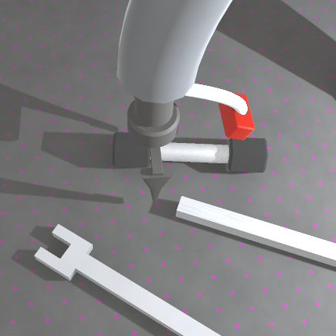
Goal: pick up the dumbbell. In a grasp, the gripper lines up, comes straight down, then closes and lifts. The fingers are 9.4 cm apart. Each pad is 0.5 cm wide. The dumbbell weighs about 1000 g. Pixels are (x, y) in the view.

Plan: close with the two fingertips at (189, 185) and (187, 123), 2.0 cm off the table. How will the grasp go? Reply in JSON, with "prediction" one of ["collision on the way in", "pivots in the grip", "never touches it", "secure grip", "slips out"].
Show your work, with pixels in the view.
Way in: clear.
The fingers overlap it by 1.4 cm from their tips.
Width at the pads: 2.3 cm
Once gripped, the pads press on it head-on.
Weight: about 1000 g
Center of mass: (188, 152), 0.1 cm horizontally from the middle of where it's gripped
The pads can hold that.
Answer: {"prediction": "secure grip"}
